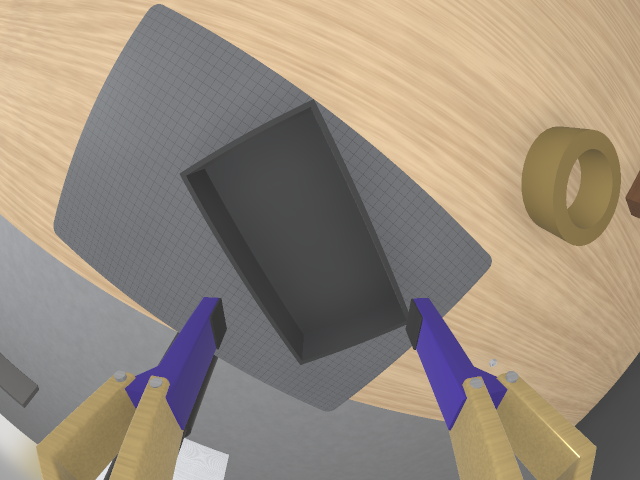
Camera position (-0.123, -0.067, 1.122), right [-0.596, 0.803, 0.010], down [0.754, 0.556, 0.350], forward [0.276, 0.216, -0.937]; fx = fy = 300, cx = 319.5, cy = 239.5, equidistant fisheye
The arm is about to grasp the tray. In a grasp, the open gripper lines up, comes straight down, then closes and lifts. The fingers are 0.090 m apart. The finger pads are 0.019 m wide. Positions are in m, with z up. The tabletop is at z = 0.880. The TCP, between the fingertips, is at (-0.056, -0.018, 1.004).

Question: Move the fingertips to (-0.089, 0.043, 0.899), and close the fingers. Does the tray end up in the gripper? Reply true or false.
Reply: true

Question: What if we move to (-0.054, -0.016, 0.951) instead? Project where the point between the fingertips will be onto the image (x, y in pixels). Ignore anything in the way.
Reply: (316, 270)

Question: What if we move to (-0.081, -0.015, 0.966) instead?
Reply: (346, 249)

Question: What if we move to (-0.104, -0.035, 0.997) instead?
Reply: (349, 211)

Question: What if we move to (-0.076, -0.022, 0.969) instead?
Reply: (331, 250)

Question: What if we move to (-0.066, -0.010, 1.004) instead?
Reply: (342, 309)

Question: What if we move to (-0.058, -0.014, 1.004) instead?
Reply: (325, 316)

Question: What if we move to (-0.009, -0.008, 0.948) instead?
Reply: (288, 319)

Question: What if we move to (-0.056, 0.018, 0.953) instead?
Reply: (359, 297)
